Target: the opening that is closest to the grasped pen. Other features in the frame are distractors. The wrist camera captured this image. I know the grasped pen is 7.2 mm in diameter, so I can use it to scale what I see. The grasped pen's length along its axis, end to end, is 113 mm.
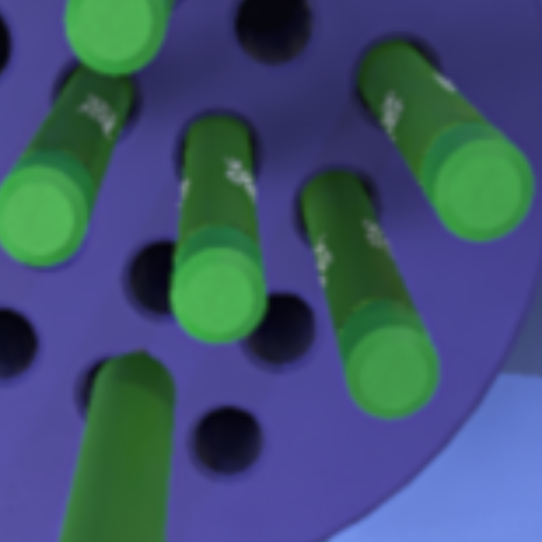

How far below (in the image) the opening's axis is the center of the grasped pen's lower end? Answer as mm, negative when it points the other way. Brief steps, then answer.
Leading end at (141, 350), opening at (165, 279)
Gap along the axis ≈ 41.1 mm
Pushed straight in, it lands at (155, 262)
Its miss has a component of 16.3 px toward the top of the picture
Scale that way ≈ 8.88 px/mm
Offset = 16.3 / 8.88 = 1.8 mm
Answer: -1.8

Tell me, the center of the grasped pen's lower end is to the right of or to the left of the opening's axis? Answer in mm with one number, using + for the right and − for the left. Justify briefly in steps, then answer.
Leading end at (141, 350), opening at (165, 279)
Gap along the axis ≈ 41.1 mm
Pushed straight in, it lands at (155, 262)
Its miss has a component of 10.5 px to the left
Scale that way ≈ 8.69 px/mm
Offset = 10.5 / 8.69 = 1.2 mm
Answer: -1.2

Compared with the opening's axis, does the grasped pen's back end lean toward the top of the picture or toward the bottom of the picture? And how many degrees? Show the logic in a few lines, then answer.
Leading end at (141, 350)
50 mm back along its center line: (114, 530)
If it were straight, that would be at (115, 528)
The difference has a component of 2.1 px toward the bottom of the picture
At about 13.76 px/mm, that's 2.1 / 13.76 = 0.2 mm
Its back end leans asin(0.2 / 50) = 0° that way
Answer: 0°
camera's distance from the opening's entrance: 21.2 cm
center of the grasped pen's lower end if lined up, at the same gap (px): (154, 370)
